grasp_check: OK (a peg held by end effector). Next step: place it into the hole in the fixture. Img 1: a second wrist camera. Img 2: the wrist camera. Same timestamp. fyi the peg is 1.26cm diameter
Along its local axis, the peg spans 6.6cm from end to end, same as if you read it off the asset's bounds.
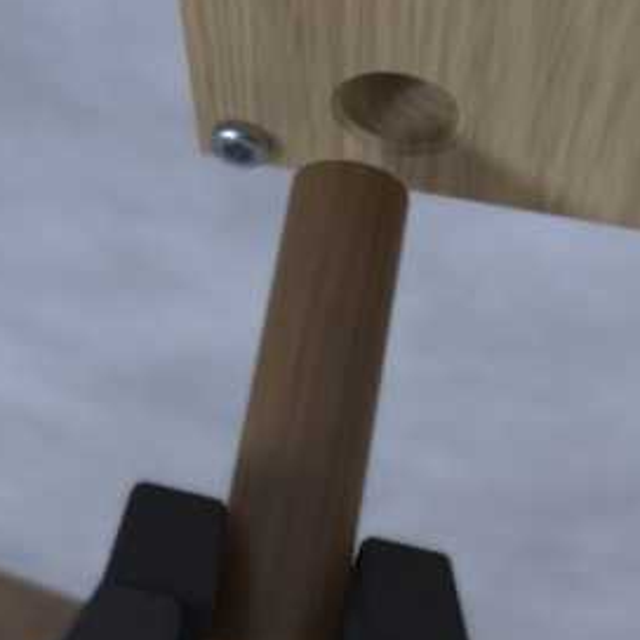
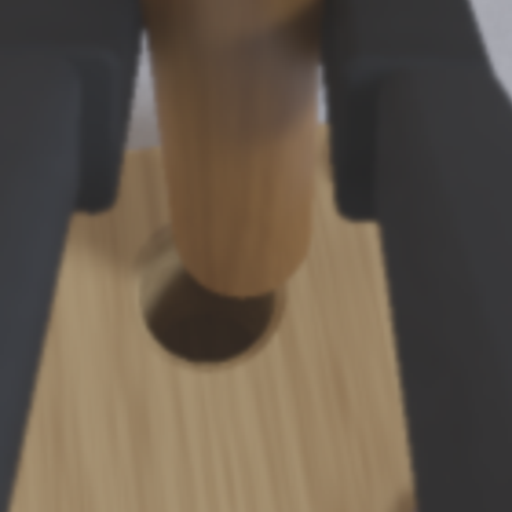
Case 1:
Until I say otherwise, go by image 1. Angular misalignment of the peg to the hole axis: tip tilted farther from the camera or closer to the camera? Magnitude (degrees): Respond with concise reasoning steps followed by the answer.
If it were straight, the peg would be seen about 59° from end-on
It's seen about 59° from end-on
Its back end leans 59 - 59 = 0°
So: 0 degrees
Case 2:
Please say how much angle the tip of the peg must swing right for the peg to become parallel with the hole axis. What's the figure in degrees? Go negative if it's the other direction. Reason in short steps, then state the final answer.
Tip at (350, 192)
30 mm back along its center line: (303, 458)
If it were straight, that would be at (291, 455)
The difference has a component of 11.7 px right
At about 10.49 px/mm, that's 11.7 / 10.49 = 1.1 mm
Its back end leans asin(1.1 / 30) = 2° that way, so its tip points left
So: 2
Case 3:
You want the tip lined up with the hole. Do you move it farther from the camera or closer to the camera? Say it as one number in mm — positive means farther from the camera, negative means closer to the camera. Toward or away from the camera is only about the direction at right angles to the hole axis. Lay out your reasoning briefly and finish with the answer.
Image 1: tip at (350, 192), hole at (398, 115)
Image 2: tip at (242, 226), hole at (207, 289)
Let g be the gap along the axis, d the offset away from image 1's camera, and s the offset to the right in image 1
s ≈ -3.2 mm
In image 1 it looks 8.9 mm out along the axis: 0.82 g + 0.57 d + 0.01 s = 8.9
In image 2 it looks 5.3 mm out along the axis: 0.3 g + 0.95 d - 0.06 s = 5.3
Solving: g = 9.2 mm, d = 2.5 mm
So: -2.5
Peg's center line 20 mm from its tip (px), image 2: (238, 136)
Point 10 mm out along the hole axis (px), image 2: (208, 253)
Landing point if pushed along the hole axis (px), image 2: (240, 260)
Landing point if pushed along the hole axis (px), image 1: (366, 122)
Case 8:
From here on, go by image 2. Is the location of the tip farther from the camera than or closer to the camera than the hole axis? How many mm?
2.8 mm farther
